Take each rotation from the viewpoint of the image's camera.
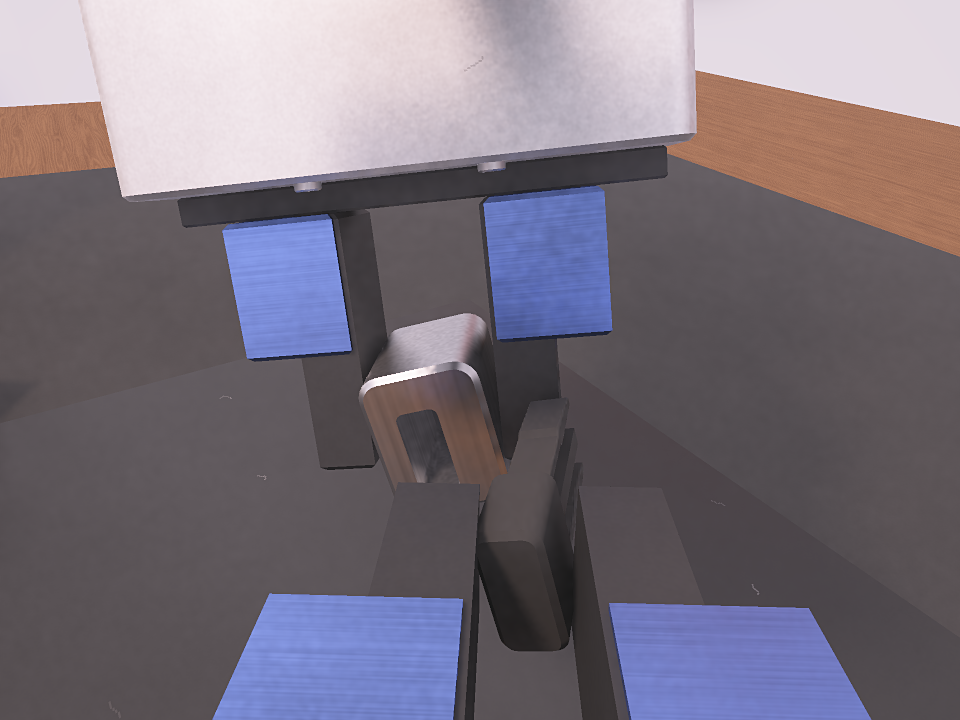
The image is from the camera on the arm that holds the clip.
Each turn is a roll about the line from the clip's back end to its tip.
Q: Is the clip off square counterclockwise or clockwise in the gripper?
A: counterclockwise
